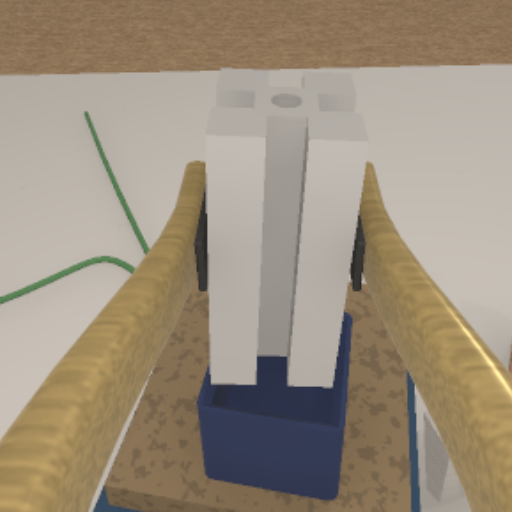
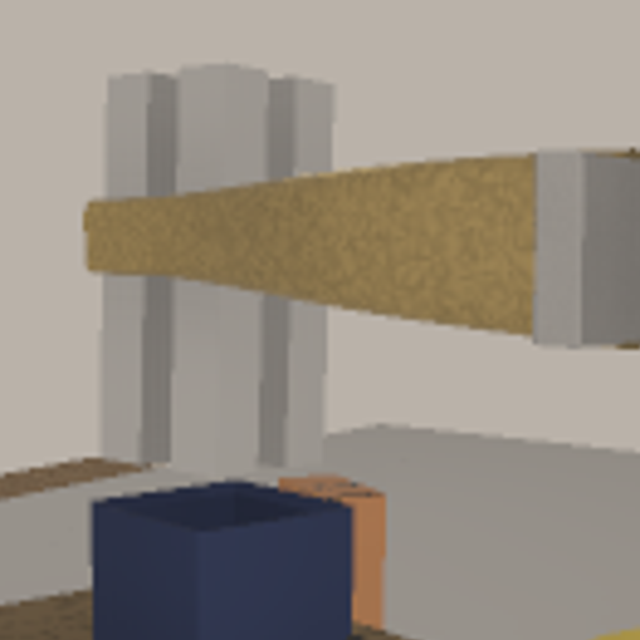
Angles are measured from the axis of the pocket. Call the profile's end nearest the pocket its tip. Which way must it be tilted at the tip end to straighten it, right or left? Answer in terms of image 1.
right
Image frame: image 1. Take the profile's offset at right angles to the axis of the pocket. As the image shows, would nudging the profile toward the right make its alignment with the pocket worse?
No
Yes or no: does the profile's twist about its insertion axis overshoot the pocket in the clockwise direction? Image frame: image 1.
No
